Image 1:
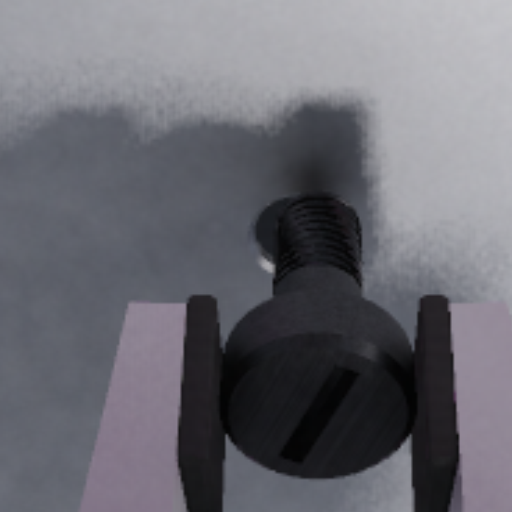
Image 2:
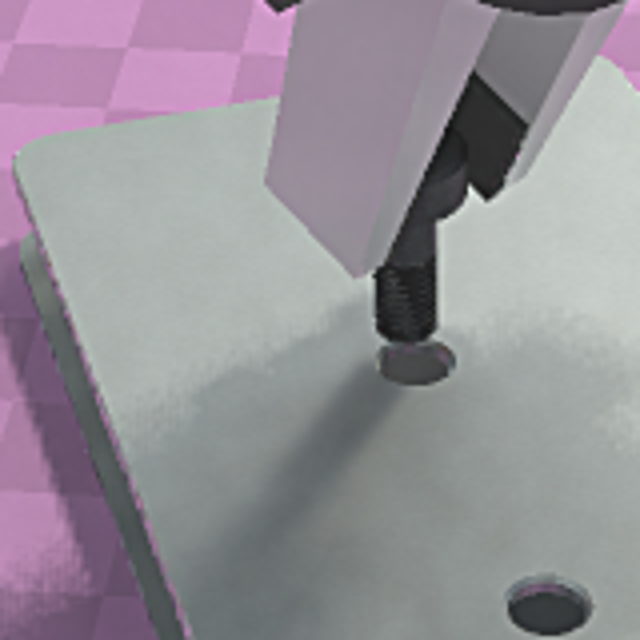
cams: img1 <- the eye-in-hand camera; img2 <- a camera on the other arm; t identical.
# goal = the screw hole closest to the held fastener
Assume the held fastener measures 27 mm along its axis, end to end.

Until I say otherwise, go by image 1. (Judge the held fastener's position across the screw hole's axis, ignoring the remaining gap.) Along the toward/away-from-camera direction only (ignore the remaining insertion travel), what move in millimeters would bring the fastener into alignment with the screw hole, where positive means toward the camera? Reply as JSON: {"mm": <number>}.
{"mm": -3}

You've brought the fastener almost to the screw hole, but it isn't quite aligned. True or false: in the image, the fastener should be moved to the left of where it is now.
True

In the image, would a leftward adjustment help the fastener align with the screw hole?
Yes

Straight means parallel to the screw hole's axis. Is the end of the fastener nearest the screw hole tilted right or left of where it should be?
right

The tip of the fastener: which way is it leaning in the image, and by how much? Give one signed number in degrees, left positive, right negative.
-3°
